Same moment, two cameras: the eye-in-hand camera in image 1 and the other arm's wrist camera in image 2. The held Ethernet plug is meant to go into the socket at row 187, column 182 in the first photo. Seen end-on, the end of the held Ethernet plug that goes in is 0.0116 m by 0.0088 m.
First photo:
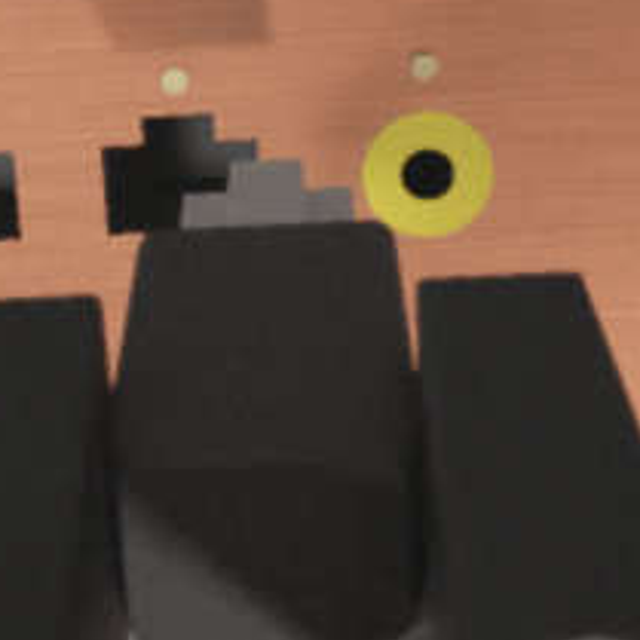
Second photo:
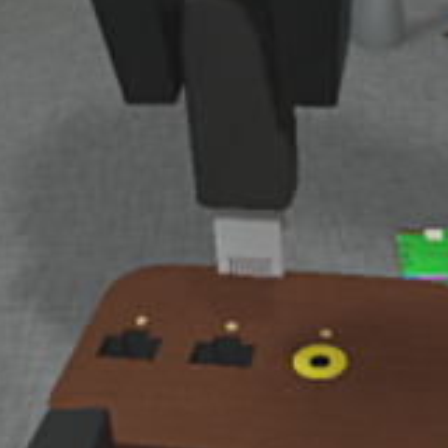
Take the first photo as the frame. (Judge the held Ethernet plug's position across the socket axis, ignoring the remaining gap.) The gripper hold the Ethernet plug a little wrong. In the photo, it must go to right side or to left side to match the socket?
Left side

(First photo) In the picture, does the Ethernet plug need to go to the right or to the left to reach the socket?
It needs to go to the left.

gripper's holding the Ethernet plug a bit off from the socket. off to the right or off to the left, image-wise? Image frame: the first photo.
to the right

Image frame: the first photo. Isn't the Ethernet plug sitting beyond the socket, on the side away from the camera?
No

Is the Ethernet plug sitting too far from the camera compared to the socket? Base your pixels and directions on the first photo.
No

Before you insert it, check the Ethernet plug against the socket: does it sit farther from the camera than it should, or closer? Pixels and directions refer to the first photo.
Closer
